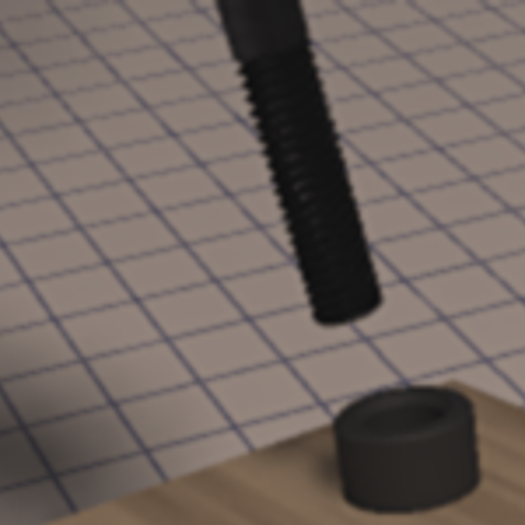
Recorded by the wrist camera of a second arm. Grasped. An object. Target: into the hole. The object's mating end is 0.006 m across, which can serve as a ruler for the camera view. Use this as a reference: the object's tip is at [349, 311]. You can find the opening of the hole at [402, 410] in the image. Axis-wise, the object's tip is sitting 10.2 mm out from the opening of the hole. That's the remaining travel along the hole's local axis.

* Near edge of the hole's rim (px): [404, 425]
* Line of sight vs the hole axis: 69°
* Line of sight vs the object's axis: 71°
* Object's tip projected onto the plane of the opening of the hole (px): [365, 434]
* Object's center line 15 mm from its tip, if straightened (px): [321, 106]
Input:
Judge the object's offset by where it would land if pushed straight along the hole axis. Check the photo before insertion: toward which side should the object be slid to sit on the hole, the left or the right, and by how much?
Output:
The right, 3 mm
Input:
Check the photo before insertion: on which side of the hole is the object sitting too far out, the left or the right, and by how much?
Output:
The left, 3 mm
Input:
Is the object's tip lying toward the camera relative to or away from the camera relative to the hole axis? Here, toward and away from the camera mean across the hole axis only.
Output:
Toward
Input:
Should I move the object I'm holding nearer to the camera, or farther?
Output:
I should move it farther.
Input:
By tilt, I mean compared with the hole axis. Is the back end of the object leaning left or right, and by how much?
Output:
Left, 9°
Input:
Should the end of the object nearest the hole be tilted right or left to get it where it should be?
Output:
left
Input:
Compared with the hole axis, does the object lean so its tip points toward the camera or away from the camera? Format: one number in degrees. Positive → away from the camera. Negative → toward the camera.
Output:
2
